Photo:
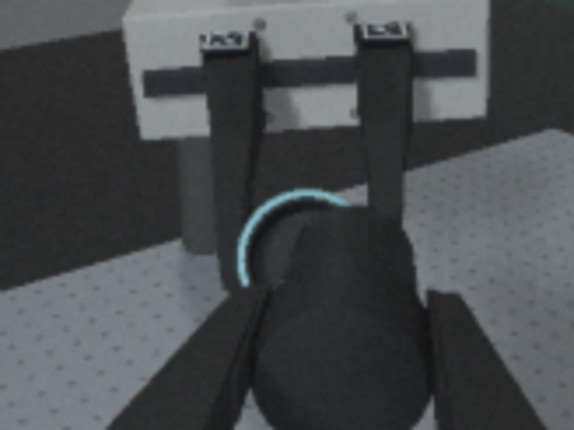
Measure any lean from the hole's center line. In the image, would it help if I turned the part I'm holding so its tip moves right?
No
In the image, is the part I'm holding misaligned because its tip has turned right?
Yes
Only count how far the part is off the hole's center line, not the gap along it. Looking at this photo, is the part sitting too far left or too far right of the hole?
It's sitting too far right.
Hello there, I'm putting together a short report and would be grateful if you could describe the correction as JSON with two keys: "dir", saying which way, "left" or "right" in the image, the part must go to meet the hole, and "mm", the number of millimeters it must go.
{"dir": "left", "mm": 10.9}
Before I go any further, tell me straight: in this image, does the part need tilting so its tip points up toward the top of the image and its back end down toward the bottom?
No
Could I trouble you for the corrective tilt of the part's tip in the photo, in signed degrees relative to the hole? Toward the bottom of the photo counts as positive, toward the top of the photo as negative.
+28°
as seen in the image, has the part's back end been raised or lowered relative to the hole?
it's been lowered.
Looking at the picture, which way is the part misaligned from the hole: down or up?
Down
